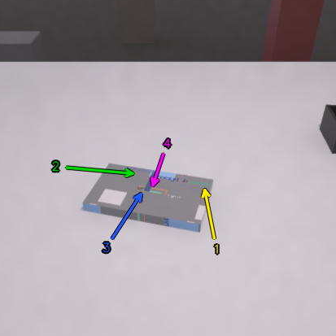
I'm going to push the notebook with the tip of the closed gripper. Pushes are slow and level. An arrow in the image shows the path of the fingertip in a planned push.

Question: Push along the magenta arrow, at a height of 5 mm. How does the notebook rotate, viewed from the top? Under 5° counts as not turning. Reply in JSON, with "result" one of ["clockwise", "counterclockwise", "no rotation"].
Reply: {"result": "no rotation"}

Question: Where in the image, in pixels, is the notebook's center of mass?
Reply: (150, 194)
